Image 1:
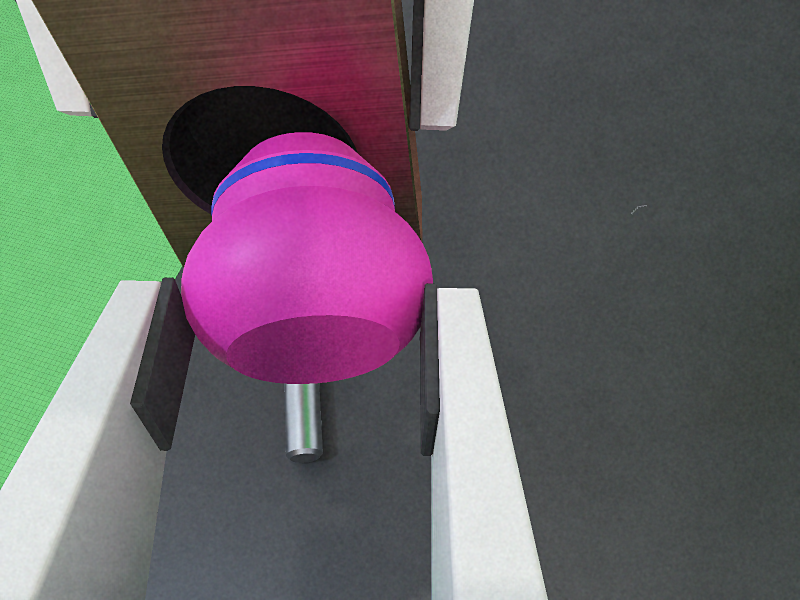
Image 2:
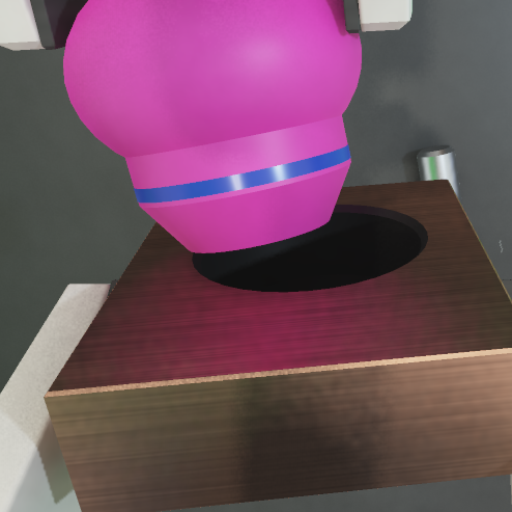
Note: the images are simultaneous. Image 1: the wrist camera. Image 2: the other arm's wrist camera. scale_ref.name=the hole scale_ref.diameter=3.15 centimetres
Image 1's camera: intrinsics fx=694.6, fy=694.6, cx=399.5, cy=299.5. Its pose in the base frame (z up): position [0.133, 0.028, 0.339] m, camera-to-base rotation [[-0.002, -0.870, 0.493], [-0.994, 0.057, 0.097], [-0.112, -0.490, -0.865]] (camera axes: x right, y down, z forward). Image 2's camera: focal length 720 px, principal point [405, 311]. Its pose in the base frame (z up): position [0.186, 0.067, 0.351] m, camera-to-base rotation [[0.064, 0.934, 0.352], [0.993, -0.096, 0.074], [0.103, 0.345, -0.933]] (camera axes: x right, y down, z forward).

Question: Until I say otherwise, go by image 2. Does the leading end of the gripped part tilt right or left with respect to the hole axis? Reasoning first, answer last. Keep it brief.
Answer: Leading end at [260, 232]
30 mm back along its center line: [204, 6]
If it were straight, that would be at [224, 2]
The difference has a component of 23.3 px left
At about 8.13 px/mm, that's 23.3 / 8.13 = 2.9 mm
Its back end leans asin(2.9 / 30) = 6° that way, so its leading end points right
=> Right
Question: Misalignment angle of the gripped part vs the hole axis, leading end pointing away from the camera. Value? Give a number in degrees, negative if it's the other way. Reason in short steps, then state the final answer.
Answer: If it were straight, the gripped part would be seen about 71° from end-on
It's seen about 81° from end-on
Its back end leans 81 - 71 = 10° away from the camera, so its leading end points toward the camera
=> -10
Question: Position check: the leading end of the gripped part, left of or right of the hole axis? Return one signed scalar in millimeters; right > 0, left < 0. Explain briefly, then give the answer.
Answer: Leading end at [260, 232], hole at [311, 242]
Gap along the axis ≈ 2.1 mm
Pushed straight in, it lands at [262, 246]
Its miss has a component of 49.6 px left
Scale that way ≈ 7.06 px/mm
Offset = 49.6 / 7.06 = 7.0 mm
=> -7.0
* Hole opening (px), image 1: [263, 167]
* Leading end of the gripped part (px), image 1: [302, 172]
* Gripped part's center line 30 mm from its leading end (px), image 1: [313, 334]
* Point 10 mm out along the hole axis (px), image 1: [255, 210]
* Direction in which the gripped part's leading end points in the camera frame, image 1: [-0.12, -0.89, 0.45]
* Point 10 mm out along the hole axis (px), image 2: [303, 173]
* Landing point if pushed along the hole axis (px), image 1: [303, 163]
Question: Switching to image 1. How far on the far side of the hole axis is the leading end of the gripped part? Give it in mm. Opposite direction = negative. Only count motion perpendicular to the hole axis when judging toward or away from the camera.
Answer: -2.6
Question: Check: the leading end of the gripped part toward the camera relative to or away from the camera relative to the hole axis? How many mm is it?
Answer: Toward, 2.6 mm
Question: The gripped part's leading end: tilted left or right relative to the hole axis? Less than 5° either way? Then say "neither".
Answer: Left
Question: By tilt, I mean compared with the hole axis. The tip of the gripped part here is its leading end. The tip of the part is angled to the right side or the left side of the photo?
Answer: It is angled to the left side.
